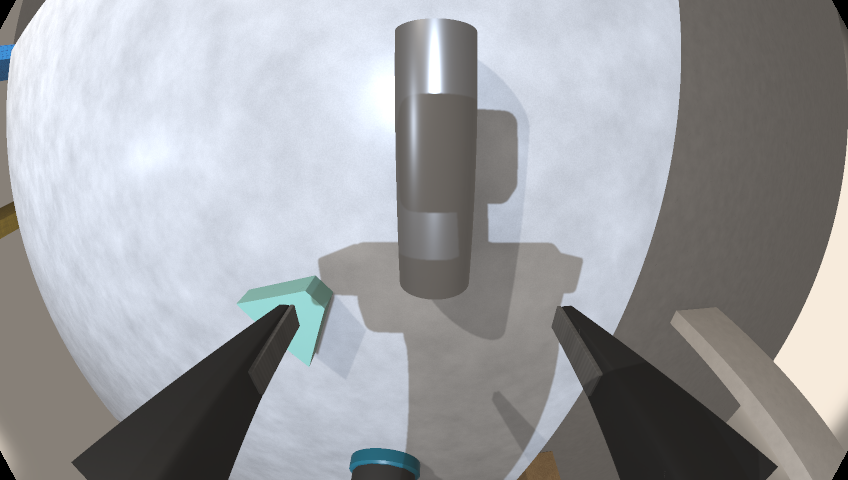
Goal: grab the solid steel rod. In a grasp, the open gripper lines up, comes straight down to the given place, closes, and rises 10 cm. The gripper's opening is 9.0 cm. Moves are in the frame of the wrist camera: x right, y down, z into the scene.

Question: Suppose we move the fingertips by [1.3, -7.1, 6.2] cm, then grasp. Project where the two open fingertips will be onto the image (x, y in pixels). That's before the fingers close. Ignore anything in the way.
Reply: [367, 159] and [526, 162]

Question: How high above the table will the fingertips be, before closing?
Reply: 0.9 cm

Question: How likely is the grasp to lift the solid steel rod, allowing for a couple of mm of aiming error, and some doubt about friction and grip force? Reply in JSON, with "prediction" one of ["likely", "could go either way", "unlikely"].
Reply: {"prediction": "likely"}
